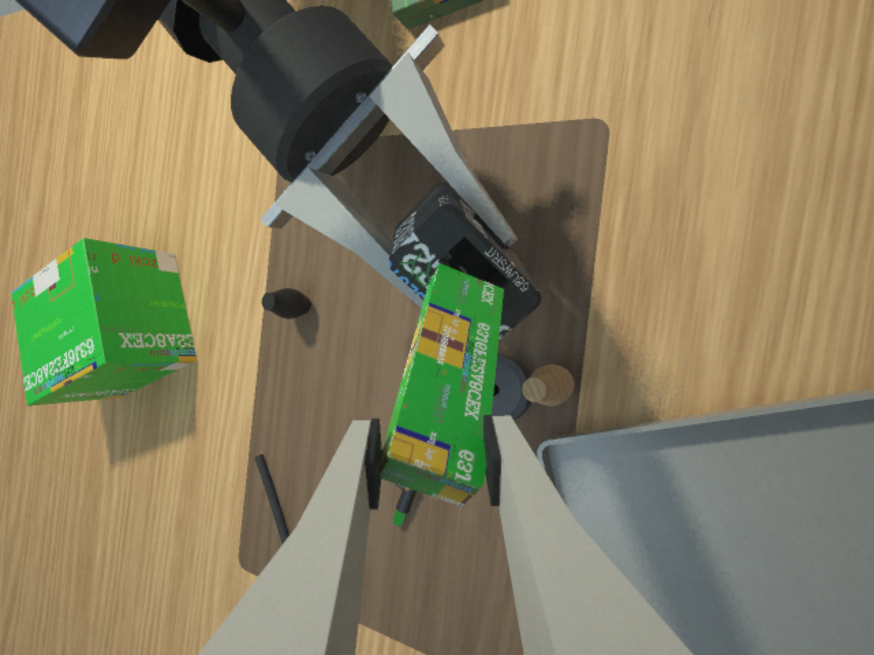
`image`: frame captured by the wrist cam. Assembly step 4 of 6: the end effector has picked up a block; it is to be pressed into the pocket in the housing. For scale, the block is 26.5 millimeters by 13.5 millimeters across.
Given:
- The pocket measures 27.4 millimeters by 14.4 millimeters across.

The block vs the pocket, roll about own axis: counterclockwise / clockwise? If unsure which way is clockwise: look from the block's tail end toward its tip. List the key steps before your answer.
Across its tip, its midline runs from (435, 275) to (494, 299)
Matched to the pocket, that would run from (442, 267) to (486, 306)
So it's rolled about 24° counterclockwise
=> Counterclockwise

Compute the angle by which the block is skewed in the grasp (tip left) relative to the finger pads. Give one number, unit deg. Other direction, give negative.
-11

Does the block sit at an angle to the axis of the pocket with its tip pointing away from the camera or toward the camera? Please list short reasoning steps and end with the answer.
Tip at (465, 287)
50 mm back along its center line: (446, 384)
If it were straight, that would be at (478, 344)
The difference has a component of 36.4 px away from the camera
At about 2.87 px/mm, that's 36.4 / 2.87 = 12.7 mm
Its tail end leans asin(12.7 / 50) = 15° that way, so its tip points toward the camera
=> Toward

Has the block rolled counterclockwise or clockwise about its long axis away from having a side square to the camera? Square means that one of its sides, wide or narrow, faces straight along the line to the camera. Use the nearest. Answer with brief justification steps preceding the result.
Across its tip, its midline runs from (435, 275) to (494, 299)
Square to the camera, that would run from (433, 281) to (496, 293)
So it's rolled about 14° clockwise
=> Clockwise

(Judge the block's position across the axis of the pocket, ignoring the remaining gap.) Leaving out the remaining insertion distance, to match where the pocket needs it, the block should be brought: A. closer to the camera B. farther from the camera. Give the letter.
A

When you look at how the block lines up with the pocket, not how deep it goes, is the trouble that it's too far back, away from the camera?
Yes

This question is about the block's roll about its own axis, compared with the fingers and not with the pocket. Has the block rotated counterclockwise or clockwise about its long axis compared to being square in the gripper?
Clockwise

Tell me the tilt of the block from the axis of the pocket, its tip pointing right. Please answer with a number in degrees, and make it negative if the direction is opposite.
15

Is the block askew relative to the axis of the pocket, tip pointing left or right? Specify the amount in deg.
Right, 15 degrees

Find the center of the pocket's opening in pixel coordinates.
(475, 273)

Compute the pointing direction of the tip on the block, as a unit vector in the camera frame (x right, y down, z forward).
[0.18, -0.67, 0.72]

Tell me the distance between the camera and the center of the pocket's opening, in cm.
20.3 cm

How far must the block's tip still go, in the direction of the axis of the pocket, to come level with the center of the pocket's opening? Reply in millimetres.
5.7 mm

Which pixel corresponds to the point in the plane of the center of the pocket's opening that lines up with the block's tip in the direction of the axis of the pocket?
(464, 282)

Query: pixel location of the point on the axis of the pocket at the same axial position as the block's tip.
(476, 277)
